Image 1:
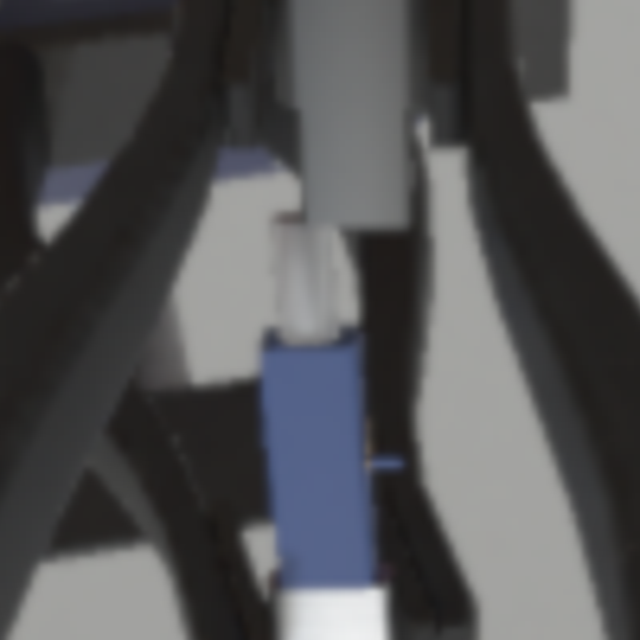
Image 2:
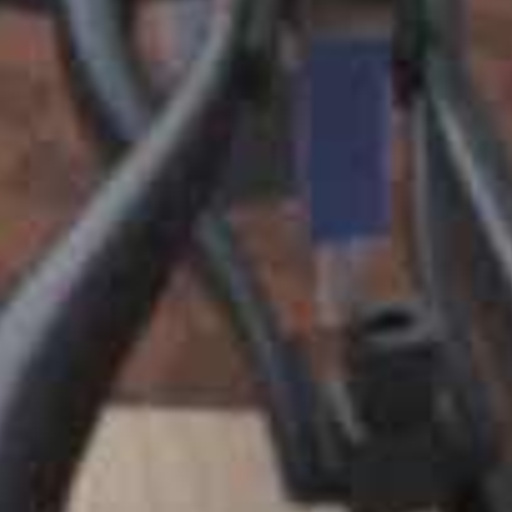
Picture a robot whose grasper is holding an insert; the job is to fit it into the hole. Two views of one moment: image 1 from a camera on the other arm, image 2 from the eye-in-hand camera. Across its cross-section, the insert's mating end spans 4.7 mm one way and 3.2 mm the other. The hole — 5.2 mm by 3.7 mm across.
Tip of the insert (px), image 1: (299, 216)
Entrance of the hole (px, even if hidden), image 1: (358, 202)
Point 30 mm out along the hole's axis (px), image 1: (367, 514)
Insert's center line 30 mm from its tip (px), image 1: (328, 570)
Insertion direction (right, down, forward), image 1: [0.01, -0.87, -0.49]
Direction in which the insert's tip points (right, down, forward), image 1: [-0.05, -0.95, -0.31]
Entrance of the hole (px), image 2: (390, 321)
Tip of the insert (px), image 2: (343, 317)
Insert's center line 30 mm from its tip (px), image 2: (340, 36)
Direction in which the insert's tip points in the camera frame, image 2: [-0.02, 0.90, 0.43]
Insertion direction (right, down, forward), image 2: [-0.02, 0.80, 0.60]
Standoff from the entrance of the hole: 0.5 mm
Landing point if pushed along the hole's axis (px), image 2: (344, 321)
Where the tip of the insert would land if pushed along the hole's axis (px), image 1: (299, 210)

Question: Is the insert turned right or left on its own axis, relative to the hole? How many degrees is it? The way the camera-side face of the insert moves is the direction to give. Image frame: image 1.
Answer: Hard to tell from this view: somewhere between 31° left and 6° right. A closer look or another angle would help.

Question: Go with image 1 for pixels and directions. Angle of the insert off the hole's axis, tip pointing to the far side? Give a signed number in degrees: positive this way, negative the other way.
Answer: 12

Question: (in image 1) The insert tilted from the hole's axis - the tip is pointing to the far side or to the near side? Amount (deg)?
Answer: Far side, 12°

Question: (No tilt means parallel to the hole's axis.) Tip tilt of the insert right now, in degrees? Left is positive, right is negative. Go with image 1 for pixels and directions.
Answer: +2°

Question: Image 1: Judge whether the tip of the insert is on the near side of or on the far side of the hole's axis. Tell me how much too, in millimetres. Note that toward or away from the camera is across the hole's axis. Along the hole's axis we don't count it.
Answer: Near side, 0.9 mm

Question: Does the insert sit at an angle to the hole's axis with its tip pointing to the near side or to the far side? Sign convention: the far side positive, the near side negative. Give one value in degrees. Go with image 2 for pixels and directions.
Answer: -12

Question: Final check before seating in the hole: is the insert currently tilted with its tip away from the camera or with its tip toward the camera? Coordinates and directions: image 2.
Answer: It is tilted with its tip 12° toward the camera.

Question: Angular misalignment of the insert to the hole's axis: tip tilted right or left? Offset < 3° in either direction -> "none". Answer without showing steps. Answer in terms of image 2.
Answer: none
